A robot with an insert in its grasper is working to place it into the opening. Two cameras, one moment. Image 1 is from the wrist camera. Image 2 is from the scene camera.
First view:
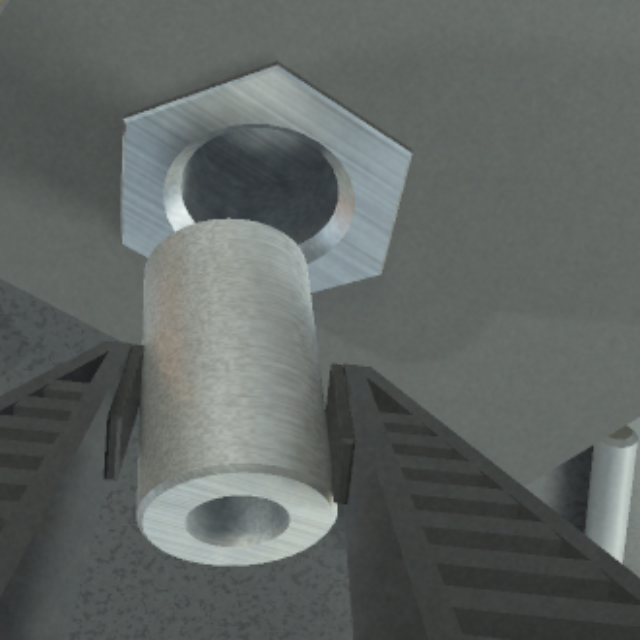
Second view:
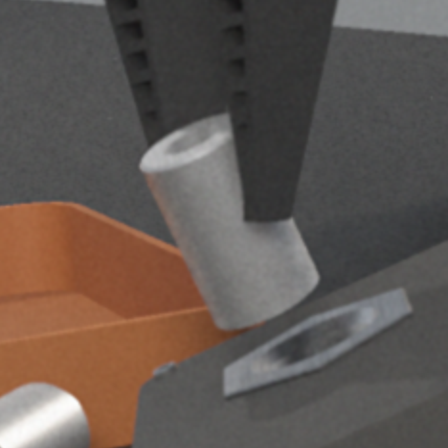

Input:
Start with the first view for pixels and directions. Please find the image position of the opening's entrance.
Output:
x=258, y=202

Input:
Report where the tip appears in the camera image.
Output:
x=225, y=275

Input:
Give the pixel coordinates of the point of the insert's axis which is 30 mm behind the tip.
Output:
x=236, y=507

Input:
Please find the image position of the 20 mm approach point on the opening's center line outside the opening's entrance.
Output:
x=247, y=318

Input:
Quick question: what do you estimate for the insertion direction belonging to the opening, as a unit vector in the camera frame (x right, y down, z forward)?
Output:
[0.09, -0.61, 0.78]

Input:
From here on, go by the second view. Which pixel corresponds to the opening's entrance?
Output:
x=315, y=339

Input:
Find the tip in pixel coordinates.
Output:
x=266, y=299

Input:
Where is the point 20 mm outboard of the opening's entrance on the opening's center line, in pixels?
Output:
x=267, y=235

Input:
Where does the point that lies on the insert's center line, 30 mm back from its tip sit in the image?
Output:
x=195, y=148

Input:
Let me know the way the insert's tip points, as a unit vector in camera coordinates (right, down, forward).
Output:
[0.38, 0.88, 0.27]

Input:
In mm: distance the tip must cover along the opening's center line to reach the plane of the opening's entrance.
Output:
9.9 mm

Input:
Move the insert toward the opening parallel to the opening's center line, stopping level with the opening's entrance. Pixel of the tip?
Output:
x=289, y=350

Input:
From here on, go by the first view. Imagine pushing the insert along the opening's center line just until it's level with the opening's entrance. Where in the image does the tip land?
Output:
x=232, y=222

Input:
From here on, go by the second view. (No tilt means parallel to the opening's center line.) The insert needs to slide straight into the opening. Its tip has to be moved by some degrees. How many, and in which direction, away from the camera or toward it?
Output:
8.5 degrees, toward the camera.

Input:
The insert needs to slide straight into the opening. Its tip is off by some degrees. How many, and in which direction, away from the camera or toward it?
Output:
8.5 degrees, away from the camera.

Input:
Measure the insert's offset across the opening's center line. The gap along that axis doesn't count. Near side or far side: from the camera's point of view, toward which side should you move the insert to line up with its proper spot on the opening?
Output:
Near side

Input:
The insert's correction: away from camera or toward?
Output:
Toward the camera.
